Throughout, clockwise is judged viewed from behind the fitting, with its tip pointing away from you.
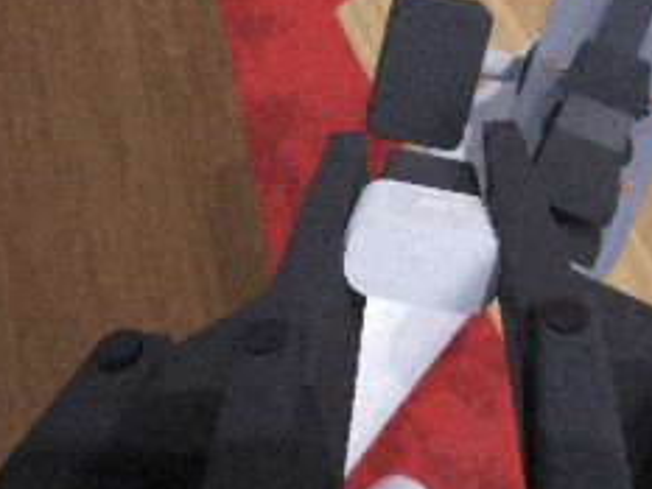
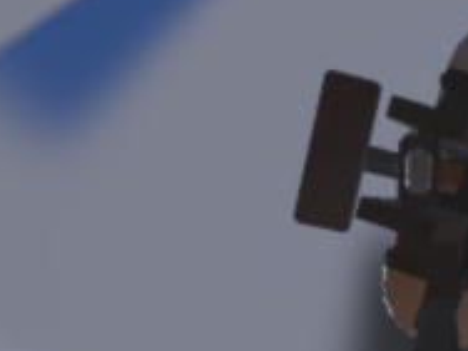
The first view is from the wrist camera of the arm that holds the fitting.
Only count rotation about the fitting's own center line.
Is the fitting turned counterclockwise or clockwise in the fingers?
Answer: Clockwise
